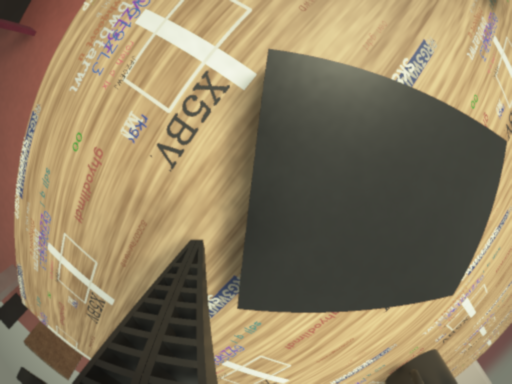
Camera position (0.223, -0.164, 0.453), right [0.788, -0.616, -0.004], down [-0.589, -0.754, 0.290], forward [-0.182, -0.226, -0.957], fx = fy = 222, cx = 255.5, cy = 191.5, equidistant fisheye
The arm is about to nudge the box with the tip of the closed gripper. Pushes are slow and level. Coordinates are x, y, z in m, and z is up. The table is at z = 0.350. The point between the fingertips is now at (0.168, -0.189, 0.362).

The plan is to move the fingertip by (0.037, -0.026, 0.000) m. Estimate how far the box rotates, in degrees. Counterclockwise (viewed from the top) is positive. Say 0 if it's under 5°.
0

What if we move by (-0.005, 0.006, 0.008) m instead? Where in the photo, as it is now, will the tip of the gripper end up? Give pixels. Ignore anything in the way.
(178, 249)

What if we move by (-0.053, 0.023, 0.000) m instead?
(112, 259)

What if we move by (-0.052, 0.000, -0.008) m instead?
(145, 277)

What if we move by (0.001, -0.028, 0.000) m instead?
(236, 279)
